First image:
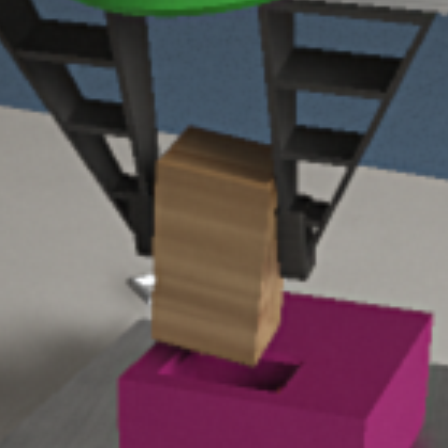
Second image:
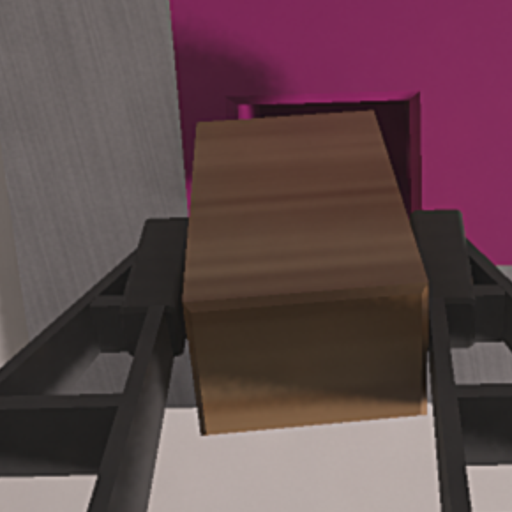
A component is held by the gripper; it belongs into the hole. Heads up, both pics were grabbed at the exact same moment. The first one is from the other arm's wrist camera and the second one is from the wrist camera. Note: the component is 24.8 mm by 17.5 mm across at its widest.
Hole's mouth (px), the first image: (233, 364)
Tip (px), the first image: (215, 334)
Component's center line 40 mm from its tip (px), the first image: (225, 181)
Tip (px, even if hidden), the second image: (289, 169)
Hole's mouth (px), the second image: (325, 164)
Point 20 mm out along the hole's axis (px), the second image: (317, 201)
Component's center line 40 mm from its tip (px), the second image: (307, 329)
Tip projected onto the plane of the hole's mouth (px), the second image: (292, 158)
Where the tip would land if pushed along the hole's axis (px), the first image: (215, 360)
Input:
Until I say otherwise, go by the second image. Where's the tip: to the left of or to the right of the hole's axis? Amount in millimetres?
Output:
Left, 4.9 mm
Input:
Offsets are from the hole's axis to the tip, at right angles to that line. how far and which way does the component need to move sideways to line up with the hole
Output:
4.9 mm right
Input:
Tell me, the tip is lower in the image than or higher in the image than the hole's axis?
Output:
Higher
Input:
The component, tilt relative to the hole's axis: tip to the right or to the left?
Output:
Left
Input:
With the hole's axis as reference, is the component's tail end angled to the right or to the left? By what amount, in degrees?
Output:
Right, 7 degrees
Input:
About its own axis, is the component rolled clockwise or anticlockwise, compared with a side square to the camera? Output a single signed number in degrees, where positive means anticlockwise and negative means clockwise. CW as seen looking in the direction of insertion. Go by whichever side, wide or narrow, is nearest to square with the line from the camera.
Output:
-2
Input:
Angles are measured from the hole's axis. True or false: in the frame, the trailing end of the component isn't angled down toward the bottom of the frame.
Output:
False
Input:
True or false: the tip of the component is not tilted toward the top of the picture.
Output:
False
